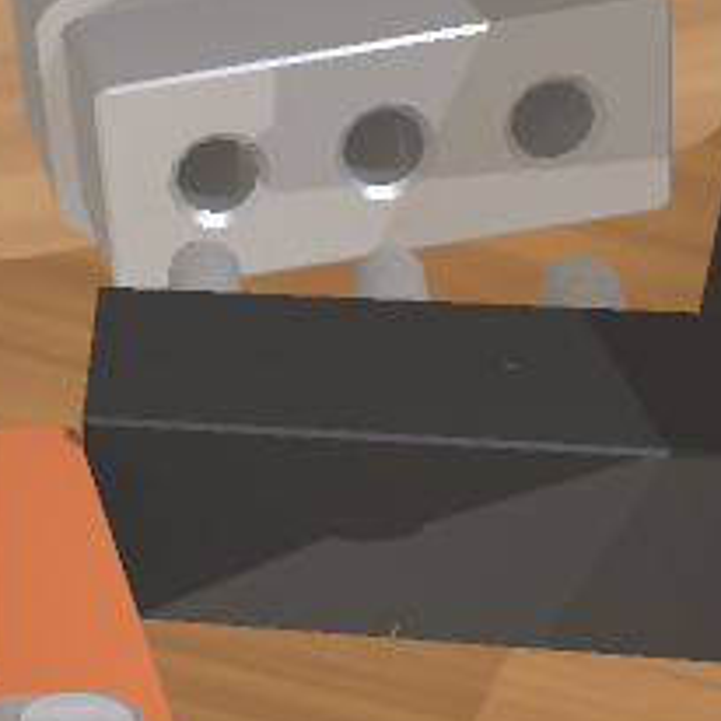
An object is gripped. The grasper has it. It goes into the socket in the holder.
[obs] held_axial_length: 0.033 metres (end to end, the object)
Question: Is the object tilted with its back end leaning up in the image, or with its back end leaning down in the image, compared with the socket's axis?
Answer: Down
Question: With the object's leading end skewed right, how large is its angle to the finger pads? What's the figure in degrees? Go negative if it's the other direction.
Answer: 10.9
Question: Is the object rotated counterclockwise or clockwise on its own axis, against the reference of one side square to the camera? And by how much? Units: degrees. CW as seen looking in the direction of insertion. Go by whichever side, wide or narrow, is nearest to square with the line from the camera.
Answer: 12.0 degrees clockwise
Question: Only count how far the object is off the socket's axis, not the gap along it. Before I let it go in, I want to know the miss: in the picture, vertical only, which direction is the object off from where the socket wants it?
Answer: Down
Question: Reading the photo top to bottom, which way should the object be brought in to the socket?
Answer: Toward the top
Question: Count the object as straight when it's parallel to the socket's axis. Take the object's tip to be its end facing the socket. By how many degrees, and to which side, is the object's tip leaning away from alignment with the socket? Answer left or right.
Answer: 11.4 degrees, right
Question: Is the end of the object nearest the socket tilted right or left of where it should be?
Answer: right
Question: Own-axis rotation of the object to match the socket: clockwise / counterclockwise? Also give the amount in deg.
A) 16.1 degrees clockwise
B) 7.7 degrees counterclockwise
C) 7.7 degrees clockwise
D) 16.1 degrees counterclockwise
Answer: B
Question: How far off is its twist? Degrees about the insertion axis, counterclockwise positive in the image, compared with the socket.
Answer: -7.7
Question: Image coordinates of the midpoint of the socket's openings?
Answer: (386, 151)
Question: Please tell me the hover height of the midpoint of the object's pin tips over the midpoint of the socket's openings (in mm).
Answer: 14
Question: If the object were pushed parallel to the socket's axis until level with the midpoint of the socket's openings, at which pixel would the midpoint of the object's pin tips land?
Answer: (335, 201)
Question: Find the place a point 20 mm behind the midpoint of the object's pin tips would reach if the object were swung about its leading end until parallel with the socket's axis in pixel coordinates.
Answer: (481, 415)
